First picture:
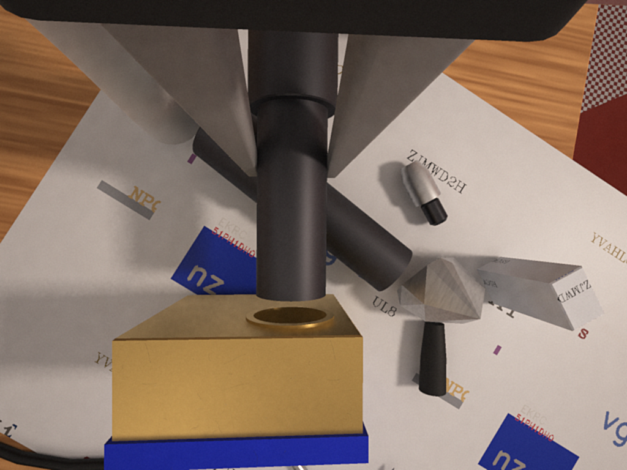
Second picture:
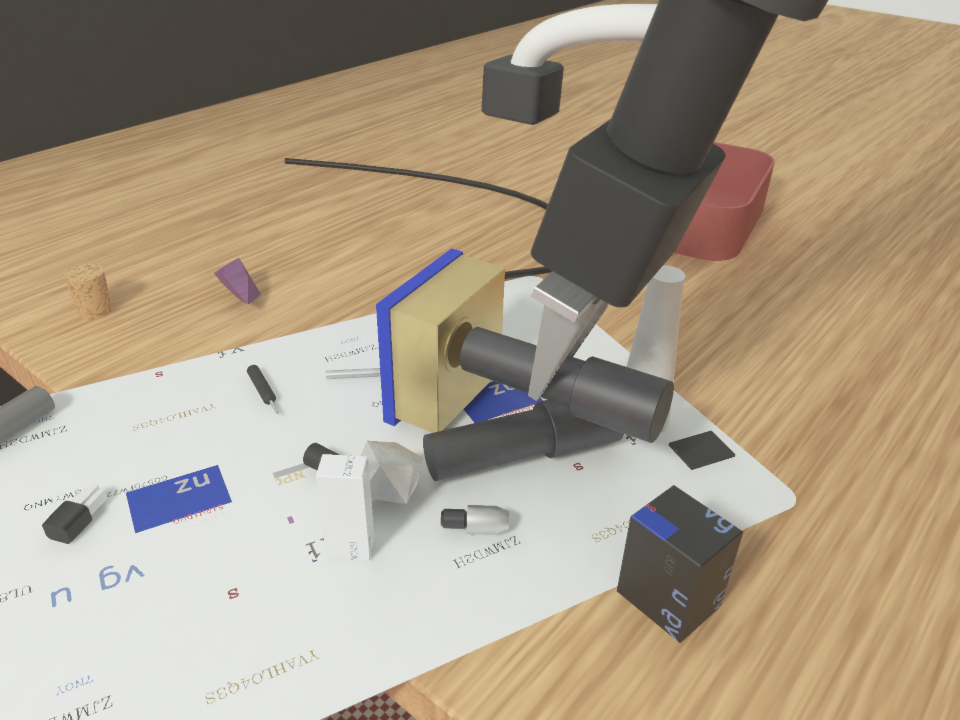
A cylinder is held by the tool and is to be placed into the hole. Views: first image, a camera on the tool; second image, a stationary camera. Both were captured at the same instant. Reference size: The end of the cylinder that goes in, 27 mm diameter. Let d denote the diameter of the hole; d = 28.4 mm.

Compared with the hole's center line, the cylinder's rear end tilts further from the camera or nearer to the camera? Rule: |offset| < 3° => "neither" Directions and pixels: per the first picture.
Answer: neither
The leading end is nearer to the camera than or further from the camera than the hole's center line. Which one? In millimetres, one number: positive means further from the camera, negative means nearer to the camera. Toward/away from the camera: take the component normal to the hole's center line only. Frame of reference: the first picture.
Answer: 0
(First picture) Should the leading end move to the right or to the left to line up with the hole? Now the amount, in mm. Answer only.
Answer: 0 mm
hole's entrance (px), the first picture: (290,314)
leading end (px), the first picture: (291,294)
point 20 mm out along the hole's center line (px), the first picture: (290,263)
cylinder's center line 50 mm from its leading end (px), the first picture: (292,165)
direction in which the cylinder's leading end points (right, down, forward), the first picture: [-0.01, 1.00, 0.02]
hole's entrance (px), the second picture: (460,344)
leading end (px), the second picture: (472,348)
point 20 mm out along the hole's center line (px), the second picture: (490,355)
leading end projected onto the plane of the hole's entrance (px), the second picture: (460,344)
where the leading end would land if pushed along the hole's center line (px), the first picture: (291,314)
